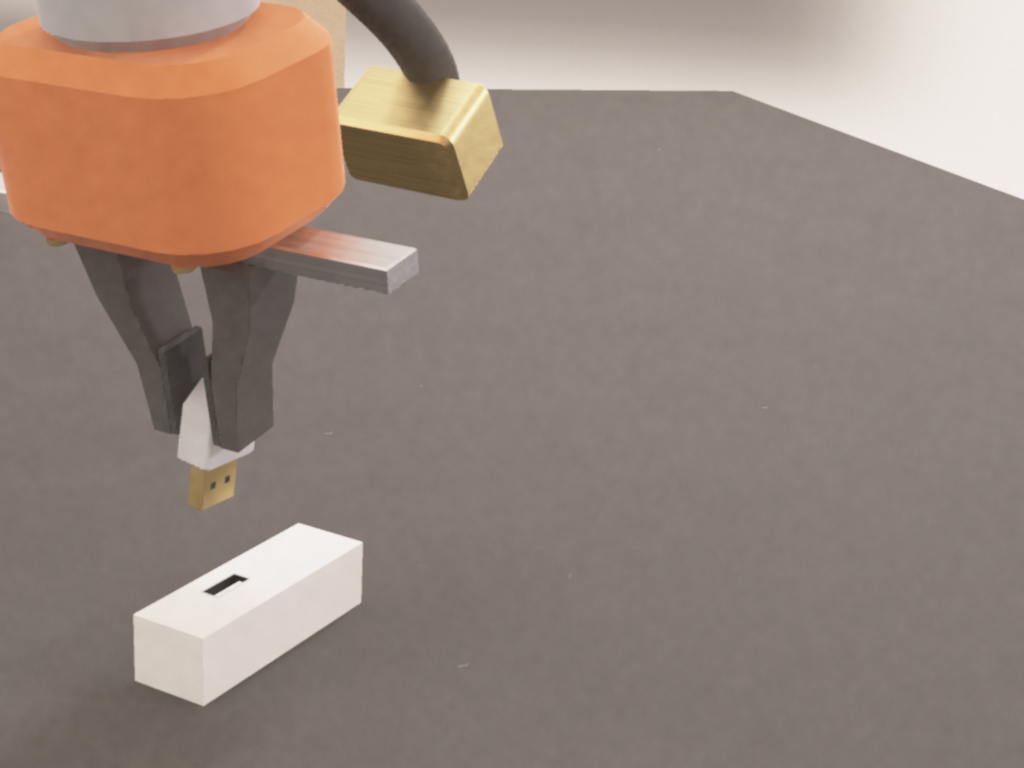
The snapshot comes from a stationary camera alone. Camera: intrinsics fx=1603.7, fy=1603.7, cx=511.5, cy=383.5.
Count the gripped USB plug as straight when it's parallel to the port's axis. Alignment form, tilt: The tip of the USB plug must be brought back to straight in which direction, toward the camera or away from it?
The tip must be brought back 3° toward the camera.

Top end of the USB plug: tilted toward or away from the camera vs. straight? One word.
toward

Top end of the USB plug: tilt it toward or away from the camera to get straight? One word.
away

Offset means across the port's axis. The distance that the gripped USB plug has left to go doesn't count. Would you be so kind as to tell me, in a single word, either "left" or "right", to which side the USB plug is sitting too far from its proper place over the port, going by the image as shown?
left

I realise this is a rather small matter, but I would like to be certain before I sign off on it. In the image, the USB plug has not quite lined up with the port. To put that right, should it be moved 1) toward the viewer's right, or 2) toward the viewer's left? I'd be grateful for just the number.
1

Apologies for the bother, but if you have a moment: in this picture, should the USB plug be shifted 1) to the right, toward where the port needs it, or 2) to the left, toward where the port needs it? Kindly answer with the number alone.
1

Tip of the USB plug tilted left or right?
Left

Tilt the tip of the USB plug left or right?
Right

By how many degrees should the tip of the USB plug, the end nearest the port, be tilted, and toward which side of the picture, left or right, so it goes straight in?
6° to the right
